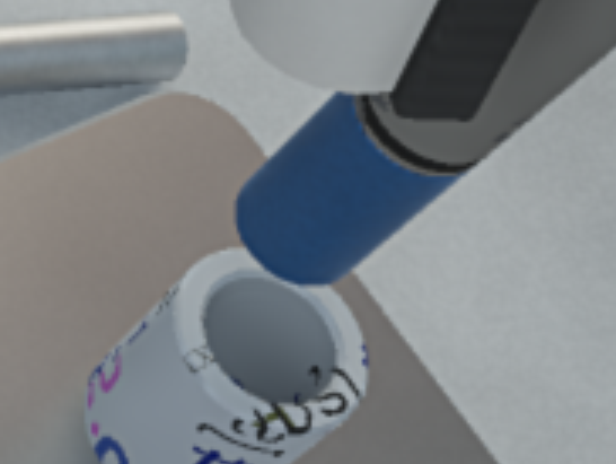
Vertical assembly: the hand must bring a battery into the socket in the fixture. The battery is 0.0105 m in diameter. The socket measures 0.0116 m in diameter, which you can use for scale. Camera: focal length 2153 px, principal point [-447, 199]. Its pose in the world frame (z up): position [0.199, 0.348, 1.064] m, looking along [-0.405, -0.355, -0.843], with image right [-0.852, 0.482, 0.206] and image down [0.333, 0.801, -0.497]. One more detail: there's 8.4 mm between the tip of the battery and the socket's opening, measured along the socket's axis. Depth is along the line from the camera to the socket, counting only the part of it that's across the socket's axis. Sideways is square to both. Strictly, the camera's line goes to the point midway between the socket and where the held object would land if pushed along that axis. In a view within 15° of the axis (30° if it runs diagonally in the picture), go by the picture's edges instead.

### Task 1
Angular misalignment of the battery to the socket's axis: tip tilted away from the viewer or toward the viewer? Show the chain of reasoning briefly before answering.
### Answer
Tip at [294, 228]
30 mm back along its center line: [508, 32]
If it were straight, that would be at [516, 12]
The difference has a component of 19.7 px toward the viewer
At about 10.29 px/mm, that's 19.7 / 10.29 = 1.9 mm
Its upper end leans asin(1.9 / 30) = 4° that way, so its tip points away from the viewer
Answer: Away

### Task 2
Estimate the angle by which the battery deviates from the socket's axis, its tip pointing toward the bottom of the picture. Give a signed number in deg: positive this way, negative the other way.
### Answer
-1

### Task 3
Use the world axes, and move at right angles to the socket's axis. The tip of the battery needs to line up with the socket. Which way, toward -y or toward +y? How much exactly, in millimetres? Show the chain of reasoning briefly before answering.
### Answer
Move toward the bottom of the picture ≈ 5.0 mm, along [-0.23, 0.97, 0.00]
Move away from the viewer ≈ -2.4 mm, along [-0.97, -0.23, 0.00]
y: 5.0 × 0.97 + -2.4 × -0.23 = 5.4 mm
Answer: 5.4 mm +y

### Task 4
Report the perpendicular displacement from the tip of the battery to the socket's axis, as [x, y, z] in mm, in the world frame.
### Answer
[1.2, 5.4, 0.0]

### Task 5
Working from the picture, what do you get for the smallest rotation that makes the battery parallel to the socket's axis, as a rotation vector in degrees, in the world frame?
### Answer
[2, -3, 0]

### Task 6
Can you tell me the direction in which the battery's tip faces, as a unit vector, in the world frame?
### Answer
[-0.06, -0.03, -1.00]

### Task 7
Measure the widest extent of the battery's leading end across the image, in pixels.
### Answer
132

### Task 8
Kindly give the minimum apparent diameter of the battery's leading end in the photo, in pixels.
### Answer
101

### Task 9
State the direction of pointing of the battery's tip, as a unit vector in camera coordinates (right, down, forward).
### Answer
[-0.17, 0.45, 0.88]

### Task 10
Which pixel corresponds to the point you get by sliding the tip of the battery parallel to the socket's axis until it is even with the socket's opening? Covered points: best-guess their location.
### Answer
[244, 277]

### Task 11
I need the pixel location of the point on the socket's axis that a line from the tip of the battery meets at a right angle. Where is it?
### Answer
[325, 289]
